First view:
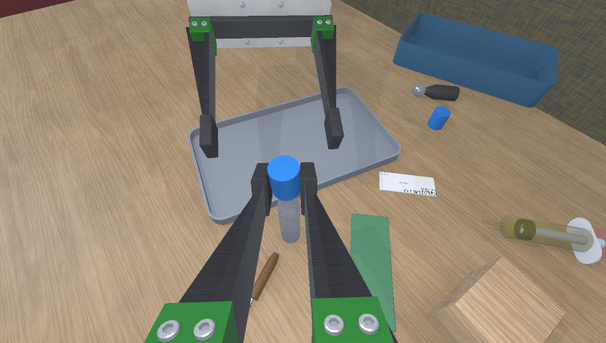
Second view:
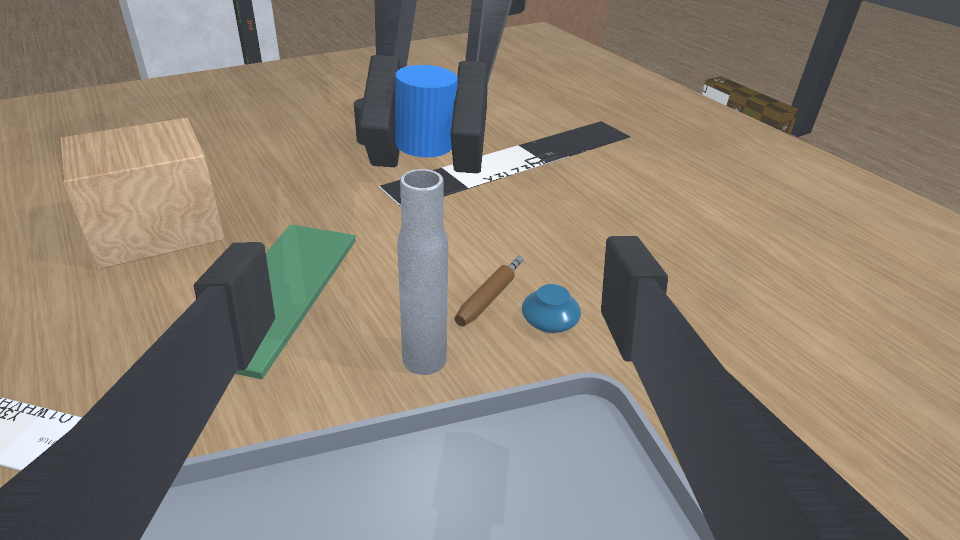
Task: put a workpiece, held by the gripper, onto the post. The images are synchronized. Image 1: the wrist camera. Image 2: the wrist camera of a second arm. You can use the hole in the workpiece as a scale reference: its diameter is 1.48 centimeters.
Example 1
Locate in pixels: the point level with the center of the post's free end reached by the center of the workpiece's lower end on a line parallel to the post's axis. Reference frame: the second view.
(424, 170)

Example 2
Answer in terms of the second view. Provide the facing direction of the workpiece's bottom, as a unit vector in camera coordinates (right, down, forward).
[-0.09, 0.79, 0.61]

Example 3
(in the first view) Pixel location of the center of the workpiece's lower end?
(286, 188)

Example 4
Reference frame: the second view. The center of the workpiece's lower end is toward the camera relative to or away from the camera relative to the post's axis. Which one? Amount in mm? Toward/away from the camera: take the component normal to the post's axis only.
away, 5.7 mm

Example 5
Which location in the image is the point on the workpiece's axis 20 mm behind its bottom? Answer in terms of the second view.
(426, 83)

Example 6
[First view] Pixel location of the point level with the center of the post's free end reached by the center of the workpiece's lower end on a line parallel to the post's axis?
(287, 195)

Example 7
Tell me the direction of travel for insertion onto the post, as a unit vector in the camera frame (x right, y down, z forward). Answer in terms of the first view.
[-0.01, 0.57, 0.82]

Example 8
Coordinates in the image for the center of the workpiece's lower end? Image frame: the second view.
(424, 143)

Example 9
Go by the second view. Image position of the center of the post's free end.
(421, 179)

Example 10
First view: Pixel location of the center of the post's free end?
(287, 188)

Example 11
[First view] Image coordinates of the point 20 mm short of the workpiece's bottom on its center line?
(283, 170)

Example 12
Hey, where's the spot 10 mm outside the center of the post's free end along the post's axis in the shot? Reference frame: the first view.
(286, 180)

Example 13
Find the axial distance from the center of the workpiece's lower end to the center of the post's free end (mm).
9.6 mm

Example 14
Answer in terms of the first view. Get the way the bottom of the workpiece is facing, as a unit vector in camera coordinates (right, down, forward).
[0.03, 0.56, 0.83]

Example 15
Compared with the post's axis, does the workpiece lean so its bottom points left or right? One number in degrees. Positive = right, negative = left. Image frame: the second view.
-3

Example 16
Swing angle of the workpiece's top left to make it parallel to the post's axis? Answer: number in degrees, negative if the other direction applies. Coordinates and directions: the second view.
3

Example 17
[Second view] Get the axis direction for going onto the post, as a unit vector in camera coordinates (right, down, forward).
[-0.04, 0.79, 0.61]

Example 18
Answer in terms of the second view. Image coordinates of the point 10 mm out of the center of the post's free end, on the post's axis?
(421, 150)
